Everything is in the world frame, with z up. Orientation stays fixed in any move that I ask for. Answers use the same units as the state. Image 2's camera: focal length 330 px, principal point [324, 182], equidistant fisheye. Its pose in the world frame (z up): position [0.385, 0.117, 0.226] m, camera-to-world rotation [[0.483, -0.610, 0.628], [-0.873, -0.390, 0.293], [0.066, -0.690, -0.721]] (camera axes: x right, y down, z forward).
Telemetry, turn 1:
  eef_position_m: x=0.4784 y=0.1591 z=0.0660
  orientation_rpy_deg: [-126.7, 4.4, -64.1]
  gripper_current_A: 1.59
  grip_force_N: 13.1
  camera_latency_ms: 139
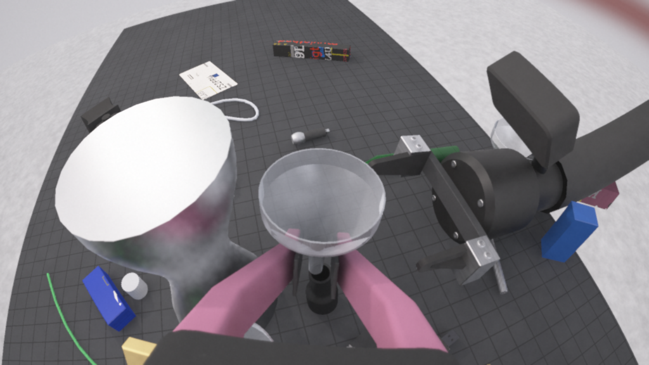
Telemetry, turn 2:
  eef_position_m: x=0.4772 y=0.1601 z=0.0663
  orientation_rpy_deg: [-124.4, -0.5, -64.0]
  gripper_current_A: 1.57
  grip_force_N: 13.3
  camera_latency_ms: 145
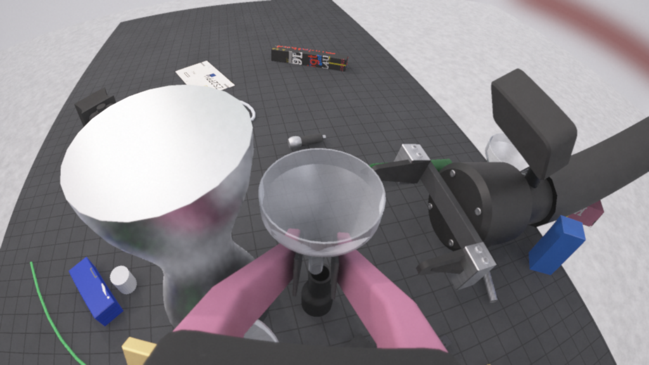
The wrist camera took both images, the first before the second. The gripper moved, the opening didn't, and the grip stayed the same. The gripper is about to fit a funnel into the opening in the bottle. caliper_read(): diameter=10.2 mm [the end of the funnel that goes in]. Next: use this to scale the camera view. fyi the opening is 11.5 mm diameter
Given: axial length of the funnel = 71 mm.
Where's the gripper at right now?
x=0.4772 y=0.1601 z=0.0663
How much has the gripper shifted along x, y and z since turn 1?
x=-0.0012 y=0.0010 z=0.0003
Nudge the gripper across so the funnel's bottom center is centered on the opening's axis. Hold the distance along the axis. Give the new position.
x=0.4768 y=0.1564 z=0.0663
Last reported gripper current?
1.57 A
